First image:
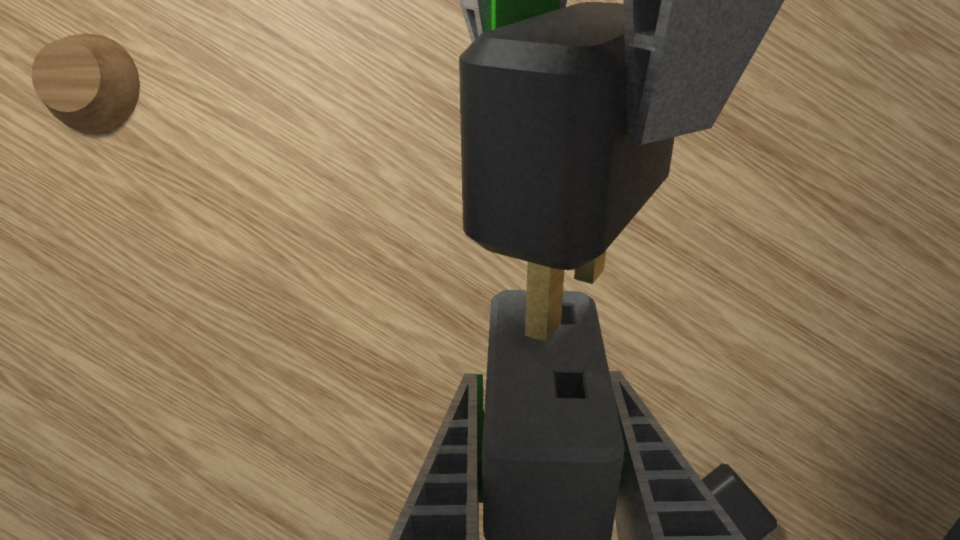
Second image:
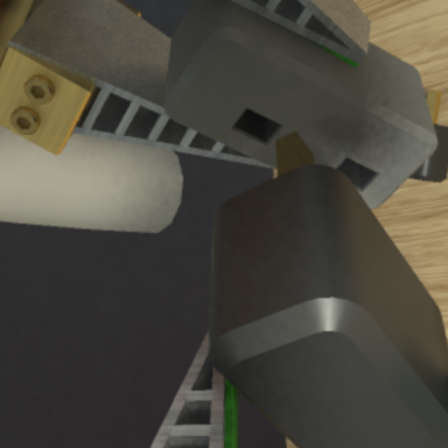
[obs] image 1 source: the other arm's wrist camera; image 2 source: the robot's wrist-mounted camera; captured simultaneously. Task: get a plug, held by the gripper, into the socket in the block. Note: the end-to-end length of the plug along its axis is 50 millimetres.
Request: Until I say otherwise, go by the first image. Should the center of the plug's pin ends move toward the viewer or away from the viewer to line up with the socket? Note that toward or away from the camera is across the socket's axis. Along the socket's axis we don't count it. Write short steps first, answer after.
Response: The first image: tip at (567, 302), socket at (565, 345)
The second image: tip at (324, 186), socket at (306, 151)
Let g be the gap along the axis, d the offset away from the first image's camera, and s the offset to the right in the first image
s ≈ -0.3 mm
In the first image it looks 8.2 mm out along the axis: 0.8 g + 0.59 d = 8.2
In the second image it looks 2.6 mm across the axis (right is positive): 0.71 d - 0.71 s = 2.6
Solving: g = 7.8 mm, d = 3.4 mm
=> Toward

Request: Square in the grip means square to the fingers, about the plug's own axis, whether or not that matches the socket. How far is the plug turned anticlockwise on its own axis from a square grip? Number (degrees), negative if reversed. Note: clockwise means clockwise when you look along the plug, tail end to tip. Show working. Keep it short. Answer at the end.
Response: Across its tip, its midline runs from (557, 299) to (577, 304)
Square in the fingers, that would run from (561, 297) to (574, 307)
So it's rolled about 29° anticlockwise
=> +29

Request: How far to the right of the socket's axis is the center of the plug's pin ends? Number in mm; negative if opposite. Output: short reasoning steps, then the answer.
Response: Tip at (567, 302), socket at (565, 345)
Gap along the axis ≈ 7.7 mm
Pushed straight in, it lands at (565, 335)
Its miss has a component of 1.4 px to the left
Scale that way ≈ 5.25 px/mm
Offset = 1.4 / 5.25 = 0.3 mm
=> -0.3

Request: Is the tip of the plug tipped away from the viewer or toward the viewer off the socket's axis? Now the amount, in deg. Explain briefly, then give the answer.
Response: Tip at (567, 302)
50 mm back along its center line: (588, 20)
If it were straight, that would be at (588, 20)
The difference has a component of 0.0 px toward the viewer
At about 1.03 px/mm, that's 0.0 / 1.03 = 0.0 mm
Its tail end leans asin(0.0 / 50) = 0° that way
=> 0°

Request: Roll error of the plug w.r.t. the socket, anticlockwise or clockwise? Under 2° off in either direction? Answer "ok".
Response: Clockwise

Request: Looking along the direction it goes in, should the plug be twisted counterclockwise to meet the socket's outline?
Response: Yes.
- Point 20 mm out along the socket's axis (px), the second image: (313, 225)
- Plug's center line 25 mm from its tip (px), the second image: (335, 288)
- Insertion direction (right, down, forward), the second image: [0.01, -0.69, 0.72]
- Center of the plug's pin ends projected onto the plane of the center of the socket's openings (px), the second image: (321, 159)
